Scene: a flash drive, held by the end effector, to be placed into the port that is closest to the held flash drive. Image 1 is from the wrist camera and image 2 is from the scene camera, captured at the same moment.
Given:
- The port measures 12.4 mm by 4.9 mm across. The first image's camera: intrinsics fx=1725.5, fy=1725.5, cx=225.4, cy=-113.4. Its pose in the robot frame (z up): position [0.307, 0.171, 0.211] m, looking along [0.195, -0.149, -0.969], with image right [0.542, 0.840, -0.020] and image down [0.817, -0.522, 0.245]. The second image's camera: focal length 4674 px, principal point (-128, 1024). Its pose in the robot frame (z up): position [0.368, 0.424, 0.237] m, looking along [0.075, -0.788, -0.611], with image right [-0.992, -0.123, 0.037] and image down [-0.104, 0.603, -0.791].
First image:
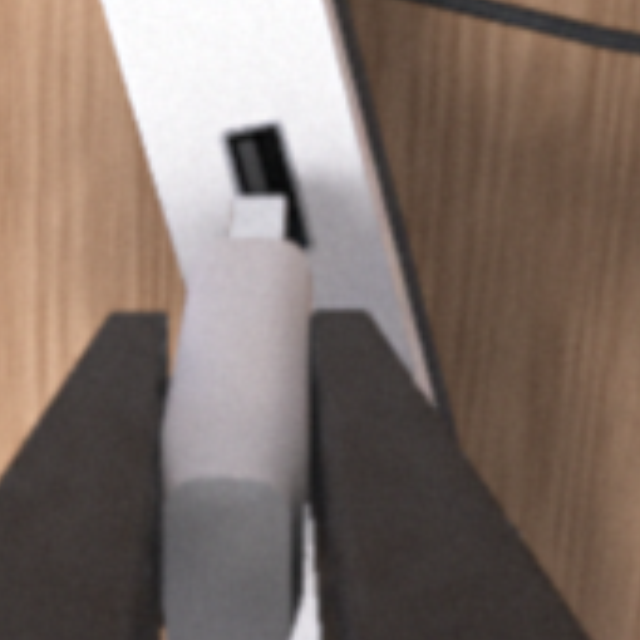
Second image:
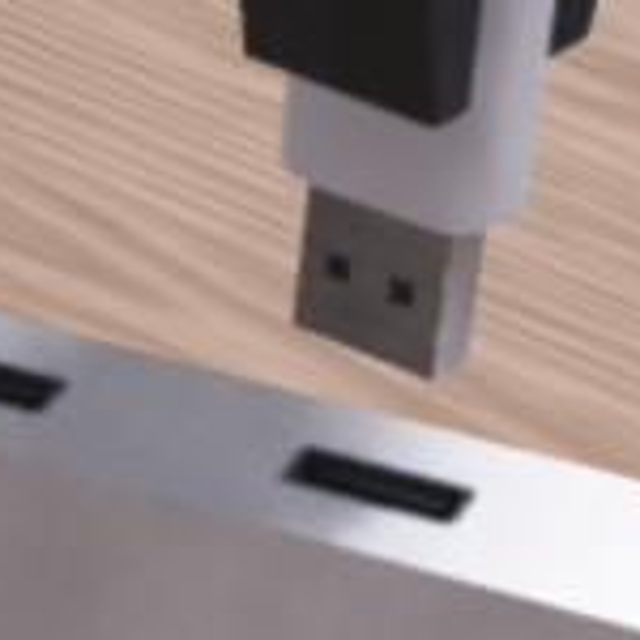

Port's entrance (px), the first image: (268, 191)
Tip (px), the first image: (259, 262)
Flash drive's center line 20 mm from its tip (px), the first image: (246, 390)
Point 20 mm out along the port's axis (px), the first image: (268, 297)
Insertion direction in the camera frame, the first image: [0.02, -0.24, 0.97]
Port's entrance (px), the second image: (377, 485)
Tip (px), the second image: (378, 344)
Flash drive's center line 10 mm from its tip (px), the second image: (395, 212)
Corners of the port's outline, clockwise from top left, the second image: (308, 447), (472, 491), (448, 524), (283, 479)
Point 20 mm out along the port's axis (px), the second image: (408, 231)
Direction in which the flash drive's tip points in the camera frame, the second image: [-0.06, 0.82, 0.57]
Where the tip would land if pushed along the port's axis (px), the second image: (363, 472)
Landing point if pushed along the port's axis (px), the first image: (259, 209)
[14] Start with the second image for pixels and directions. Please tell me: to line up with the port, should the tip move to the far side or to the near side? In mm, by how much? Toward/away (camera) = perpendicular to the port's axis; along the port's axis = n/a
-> Near side, 1.5 mm
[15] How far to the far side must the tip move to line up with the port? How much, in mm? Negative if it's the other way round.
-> -1.5
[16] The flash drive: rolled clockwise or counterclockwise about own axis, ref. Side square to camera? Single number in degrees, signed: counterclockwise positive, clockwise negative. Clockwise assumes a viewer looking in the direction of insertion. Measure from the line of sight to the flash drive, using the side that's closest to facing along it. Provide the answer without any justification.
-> -31
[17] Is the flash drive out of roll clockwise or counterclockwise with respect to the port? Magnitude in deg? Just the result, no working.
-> Clockwise, 14 degrees
